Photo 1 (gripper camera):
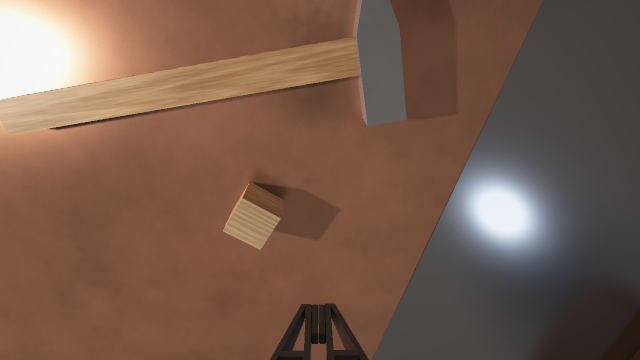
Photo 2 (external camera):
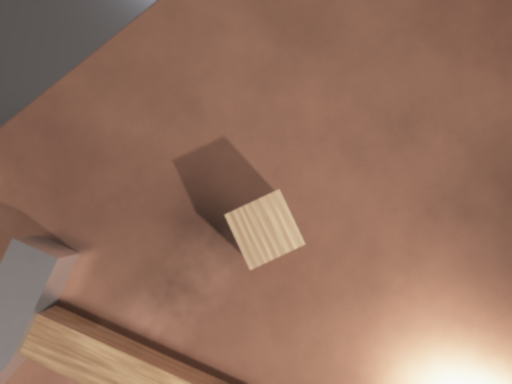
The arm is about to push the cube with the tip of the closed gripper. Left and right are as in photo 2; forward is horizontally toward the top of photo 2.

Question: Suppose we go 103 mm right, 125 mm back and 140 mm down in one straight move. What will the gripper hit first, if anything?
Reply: Nothing
